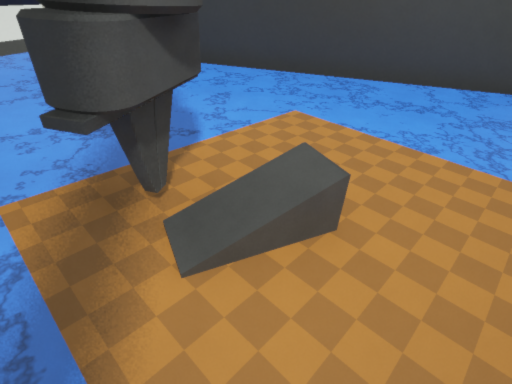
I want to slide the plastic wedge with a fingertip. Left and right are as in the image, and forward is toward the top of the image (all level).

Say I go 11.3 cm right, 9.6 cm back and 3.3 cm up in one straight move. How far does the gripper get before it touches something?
All the way
